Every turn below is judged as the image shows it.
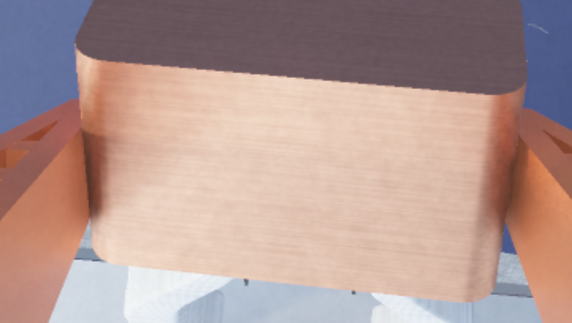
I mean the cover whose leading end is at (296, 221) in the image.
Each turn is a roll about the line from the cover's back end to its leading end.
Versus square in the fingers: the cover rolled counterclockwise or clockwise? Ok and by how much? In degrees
clockwise, 6 deg
